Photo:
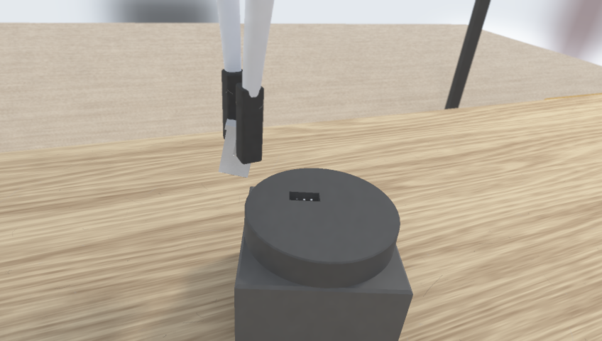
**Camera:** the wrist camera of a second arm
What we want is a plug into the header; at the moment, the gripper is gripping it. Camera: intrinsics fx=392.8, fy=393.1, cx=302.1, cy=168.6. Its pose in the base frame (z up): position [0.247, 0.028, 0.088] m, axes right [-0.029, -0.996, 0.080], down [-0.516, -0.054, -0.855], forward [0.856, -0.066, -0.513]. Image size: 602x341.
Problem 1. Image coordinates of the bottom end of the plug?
(233, 171)

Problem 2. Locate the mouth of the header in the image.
(304, 196)

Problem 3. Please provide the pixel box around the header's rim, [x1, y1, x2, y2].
[289, 191, 320, 201]

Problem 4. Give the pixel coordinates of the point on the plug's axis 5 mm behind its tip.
(235, 161)

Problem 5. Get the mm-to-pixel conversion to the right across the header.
2.5

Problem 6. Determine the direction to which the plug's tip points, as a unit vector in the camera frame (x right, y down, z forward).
[-0.27, 0.83, 0.48]

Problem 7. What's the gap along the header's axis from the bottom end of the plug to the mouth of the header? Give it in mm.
4.3 mm

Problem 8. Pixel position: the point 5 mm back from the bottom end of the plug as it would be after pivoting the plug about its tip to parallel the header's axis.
(233, 161)

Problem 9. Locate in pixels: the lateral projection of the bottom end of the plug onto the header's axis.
(305, 187)

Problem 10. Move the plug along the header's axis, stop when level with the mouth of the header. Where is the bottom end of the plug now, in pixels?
(233, 180)

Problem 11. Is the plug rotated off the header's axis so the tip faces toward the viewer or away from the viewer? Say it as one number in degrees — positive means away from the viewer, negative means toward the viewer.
0

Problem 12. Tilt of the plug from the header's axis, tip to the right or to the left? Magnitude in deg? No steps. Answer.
Left, 11°

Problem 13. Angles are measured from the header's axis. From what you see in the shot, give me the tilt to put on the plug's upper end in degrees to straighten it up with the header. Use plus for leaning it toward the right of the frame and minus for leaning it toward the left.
-11°

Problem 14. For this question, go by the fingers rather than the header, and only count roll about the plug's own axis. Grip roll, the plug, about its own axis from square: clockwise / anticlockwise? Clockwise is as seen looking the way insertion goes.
Clockwise

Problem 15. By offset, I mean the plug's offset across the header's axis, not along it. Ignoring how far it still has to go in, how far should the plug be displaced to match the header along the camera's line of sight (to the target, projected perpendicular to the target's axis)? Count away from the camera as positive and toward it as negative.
-9.7 mm

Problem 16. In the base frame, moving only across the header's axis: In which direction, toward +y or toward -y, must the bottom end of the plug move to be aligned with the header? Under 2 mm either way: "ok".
-y

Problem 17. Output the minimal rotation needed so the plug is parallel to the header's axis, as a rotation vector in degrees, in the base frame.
[-11, 0, 0]

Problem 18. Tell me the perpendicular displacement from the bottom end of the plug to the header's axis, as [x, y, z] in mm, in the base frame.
[-9.0, -29.6, 0.0]

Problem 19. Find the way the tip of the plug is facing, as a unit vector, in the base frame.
[-0.01, 0.19, -0.98]
